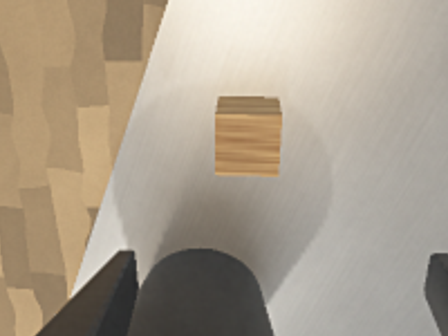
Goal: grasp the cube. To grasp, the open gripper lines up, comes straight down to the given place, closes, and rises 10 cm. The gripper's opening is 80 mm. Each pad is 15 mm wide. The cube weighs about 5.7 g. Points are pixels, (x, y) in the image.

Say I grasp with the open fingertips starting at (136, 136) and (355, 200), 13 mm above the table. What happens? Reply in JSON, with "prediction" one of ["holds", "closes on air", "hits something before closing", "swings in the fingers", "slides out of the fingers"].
{"prediction": "holds"}
